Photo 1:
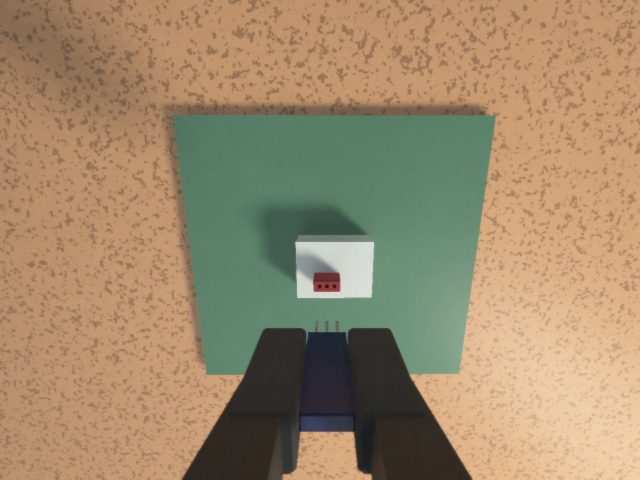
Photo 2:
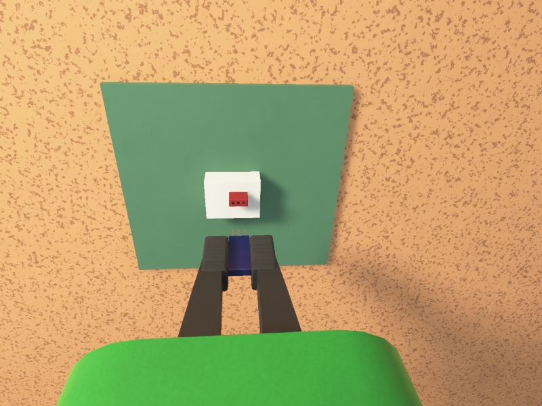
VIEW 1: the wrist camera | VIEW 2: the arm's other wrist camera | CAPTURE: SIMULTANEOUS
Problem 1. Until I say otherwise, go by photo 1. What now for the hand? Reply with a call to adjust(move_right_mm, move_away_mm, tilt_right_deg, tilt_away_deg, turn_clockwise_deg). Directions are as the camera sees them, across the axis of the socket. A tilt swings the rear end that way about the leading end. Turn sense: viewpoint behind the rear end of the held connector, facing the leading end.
adjust(0.1, 0.1, 0, 0, 0)
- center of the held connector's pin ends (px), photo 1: (327, 322)
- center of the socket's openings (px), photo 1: (326, 286)
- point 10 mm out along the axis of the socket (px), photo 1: (327, 300)
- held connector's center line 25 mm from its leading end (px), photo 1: (327, 408)
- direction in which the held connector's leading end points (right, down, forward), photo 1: [0.00, -0.24, 0.97]
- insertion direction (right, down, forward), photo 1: [0.00, -0.24, 0.97]
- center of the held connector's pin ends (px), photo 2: (238, 229)
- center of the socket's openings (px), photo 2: (238, 203)
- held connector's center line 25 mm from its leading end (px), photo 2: (239, 268)
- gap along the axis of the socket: 22.2 mm
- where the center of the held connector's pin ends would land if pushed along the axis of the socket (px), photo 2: (238, 203)
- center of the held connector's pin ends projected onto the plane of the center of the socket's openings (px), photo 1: (326, 286)
